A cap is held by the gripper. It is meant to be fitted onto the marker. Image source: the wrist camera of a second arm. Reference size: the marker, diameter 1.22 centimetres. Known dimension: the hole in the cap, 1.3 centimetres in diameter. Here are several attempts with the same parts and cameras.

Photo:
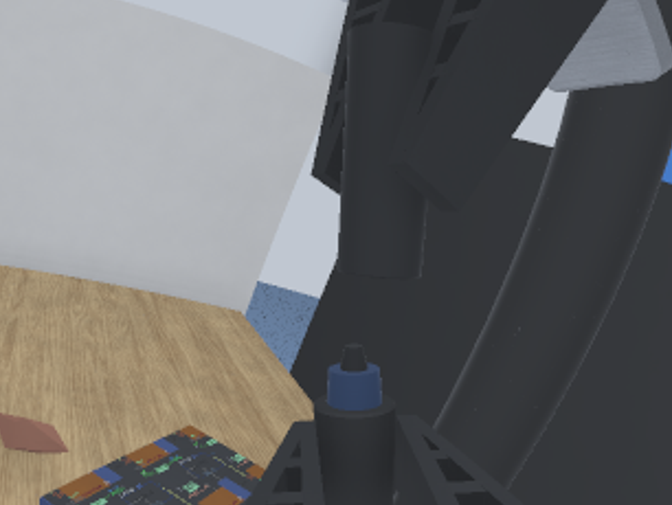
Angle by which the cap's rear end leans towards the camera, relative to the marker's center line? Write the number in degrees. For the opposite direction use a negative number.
1
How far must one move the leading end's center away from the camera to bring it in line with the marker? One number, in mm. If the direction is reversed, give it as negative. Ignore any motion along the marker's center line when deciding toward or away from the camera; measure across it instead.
5.8
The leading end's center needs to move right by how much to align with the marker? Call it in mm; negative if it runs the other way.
-5.3
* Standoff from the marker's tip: 15.9 mm

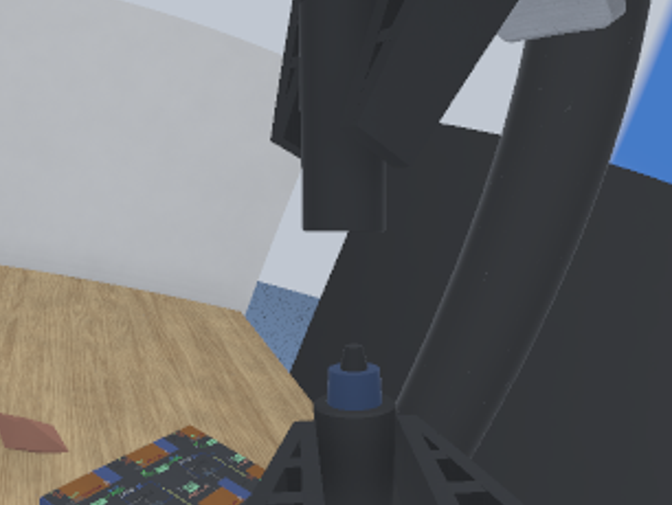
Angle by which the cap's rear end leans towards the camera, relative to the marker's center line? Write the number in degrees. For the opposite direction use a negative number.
1
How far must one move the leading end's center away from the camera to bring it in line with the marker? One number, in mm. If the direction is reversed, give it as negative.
1.4
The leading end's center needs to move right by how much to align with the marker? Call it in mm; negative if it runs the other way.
1.4
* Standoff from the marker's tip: 24.3 mm

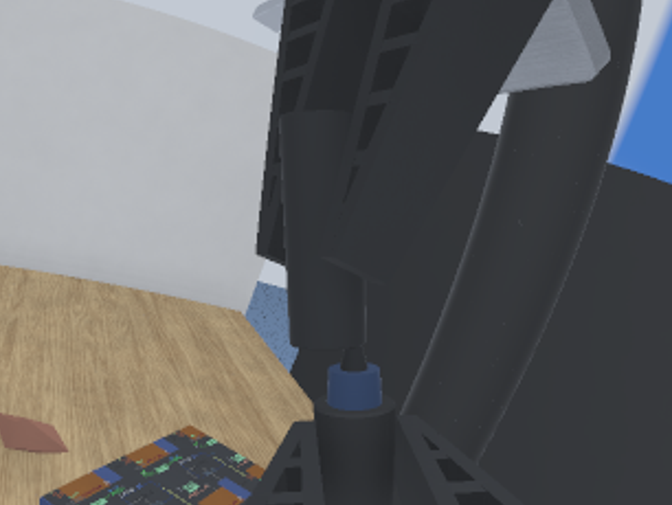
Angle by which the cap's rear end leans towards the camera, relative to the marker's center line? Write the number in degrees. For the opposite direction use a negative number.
-2
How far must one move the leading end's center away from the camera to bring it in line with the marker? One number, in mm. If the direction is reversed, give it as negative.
-1.2
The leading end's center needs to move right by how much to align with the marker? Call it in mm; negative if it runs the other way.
5.4
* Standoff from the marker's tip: 0.4 mm

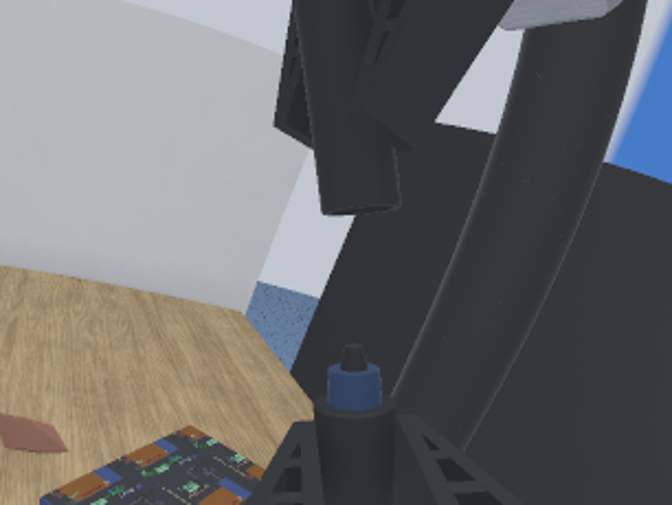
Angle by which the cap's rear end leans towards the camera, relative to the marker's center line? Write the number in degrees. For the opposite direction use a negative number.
-5
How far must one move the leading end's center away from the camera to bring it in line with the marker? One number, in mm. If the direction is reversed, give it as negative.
-1.5
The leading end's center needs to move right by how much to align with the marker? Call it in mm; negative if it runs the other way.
-2.3
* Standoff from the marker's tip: 28.4 mm

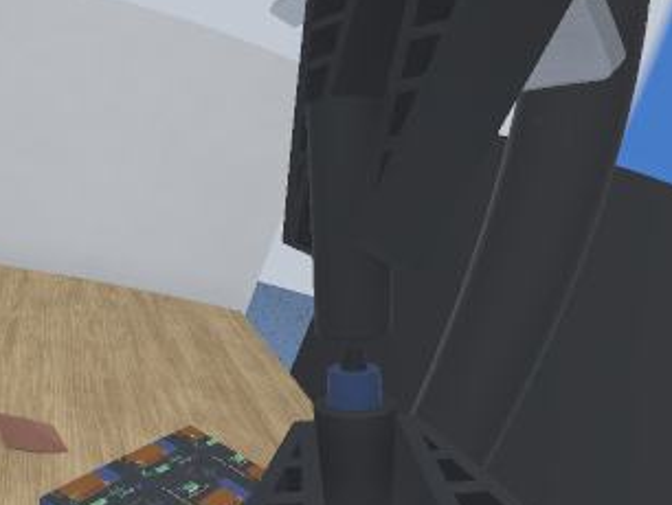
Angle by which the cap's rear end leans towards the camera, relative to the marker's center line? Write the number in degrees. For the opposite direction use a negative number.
0
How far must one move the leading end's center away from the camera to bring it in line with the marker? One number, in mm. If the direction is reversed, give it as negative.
-0.2
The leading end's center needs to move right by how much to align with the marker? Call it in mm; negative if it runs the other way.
-0.2
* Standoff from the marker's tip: 2.9 mm

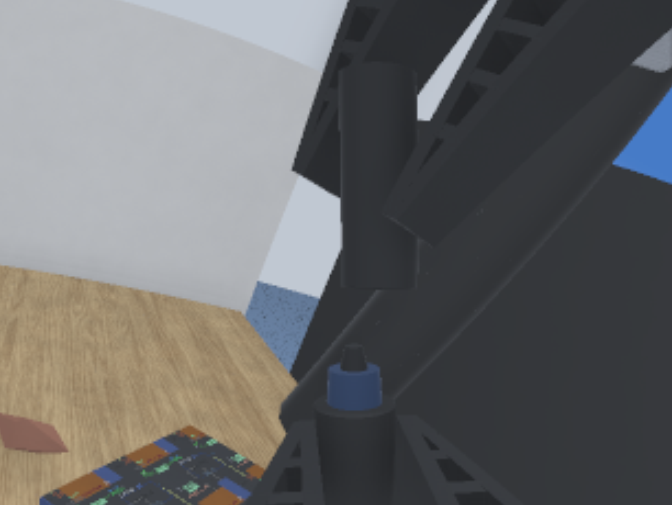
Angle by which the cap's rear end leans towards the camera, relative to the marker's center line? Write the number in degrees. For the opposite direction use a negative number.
-3
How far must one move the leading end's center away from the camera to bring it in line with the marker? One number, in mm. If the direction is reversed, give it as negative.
-5.9
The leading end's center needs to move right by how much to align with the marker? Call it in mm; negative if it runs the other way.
-5.7
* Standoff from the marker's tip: 11.8 mm

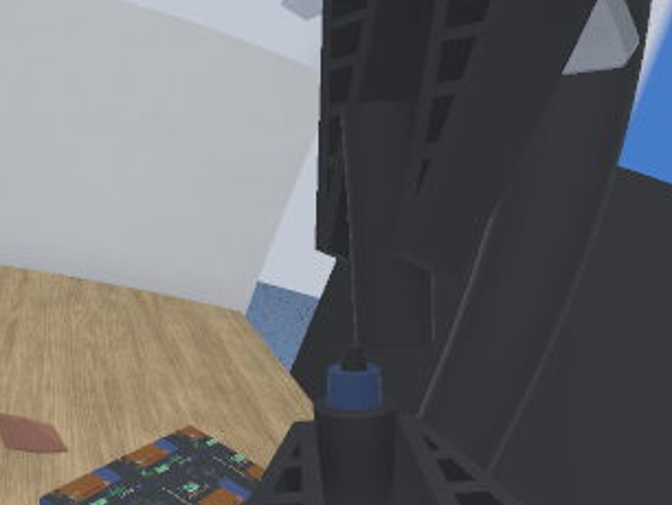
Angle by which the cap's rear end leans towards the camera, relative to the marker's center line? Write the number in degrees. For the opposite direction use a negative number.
-3
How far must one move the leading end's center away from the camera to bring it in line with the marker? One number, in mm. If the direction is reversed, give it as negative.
2.0
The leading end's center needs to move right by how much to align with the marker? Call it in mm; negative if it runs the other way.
-8.6
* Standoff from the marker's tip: 1.4 mm
